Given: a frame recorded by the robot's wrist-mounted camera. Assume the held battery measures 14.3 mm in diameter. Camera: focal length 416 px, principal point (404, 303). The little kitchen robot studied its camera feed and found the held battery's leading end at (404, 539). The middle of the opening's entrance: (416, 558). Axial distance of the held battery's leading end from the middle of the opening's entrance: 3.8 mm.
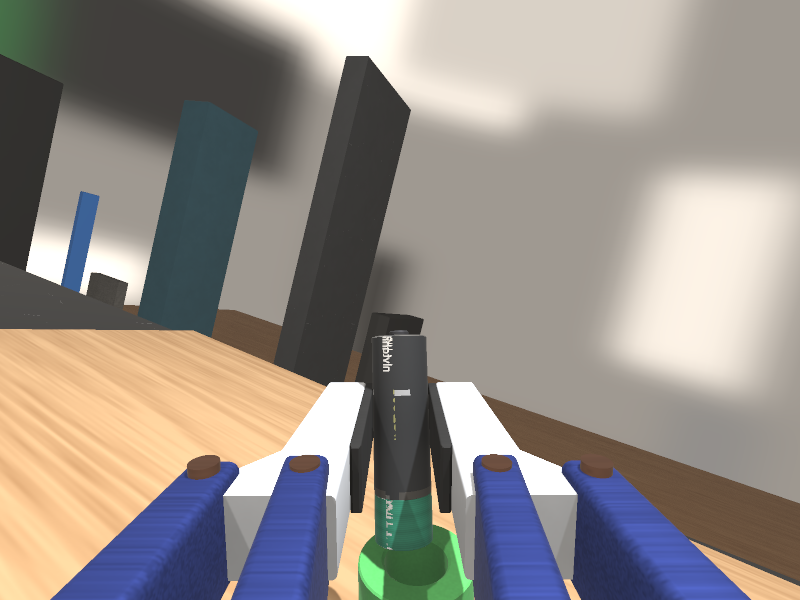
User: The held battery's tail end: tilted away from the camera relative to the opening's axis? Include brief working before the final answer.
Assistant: If it were straight, the held battery would be seen about 53° from end-on
It's seen about 68° from end-on
Its tail end leans 68 - 53 = 15° away from the camera, so its tip points towards the camera
=> yes
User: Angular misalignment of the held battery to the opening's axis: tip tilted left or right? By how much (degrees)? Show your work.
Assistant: Tip at (404, 539)
50 mm back along its center line: (398, 336)
If it were straight, that would be at (404, 340)
The difference has a component of 6.6 px left
At about 4.05 px/mm, that's 6.6 / 4.05 = 1.6 mm
Its tail end leans asin(1.6 / 50) = 2° that way, so its tip points right
=> right, 2°
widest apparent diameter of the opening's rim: 64 px
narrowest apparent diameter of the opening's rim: 46 px
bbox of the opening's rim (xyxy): [384, 536, 448, 583]
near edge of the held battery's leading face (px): (403, 552)
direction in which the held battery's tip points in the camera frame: [0.03, 0.99, -0.14]
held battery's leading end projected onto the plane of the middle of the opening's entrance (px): (404, 553)
